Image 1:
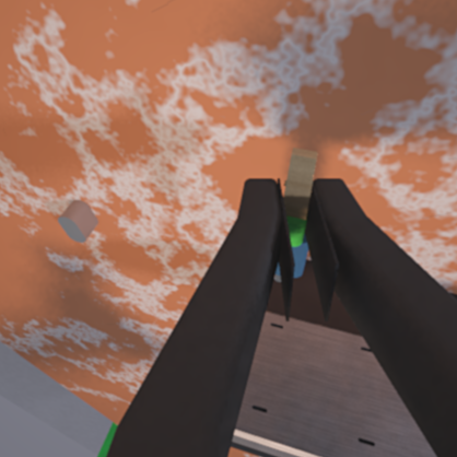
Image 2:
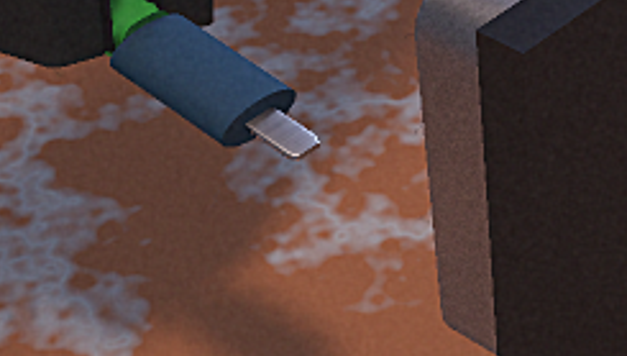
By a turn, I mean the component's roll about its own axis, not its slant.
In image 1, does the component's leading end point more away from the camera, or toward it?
away
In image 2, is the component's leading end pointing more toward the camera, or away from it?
toward
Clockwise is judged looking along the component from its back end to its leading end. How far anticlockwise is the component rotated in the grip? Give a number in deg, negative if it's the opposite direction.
-16
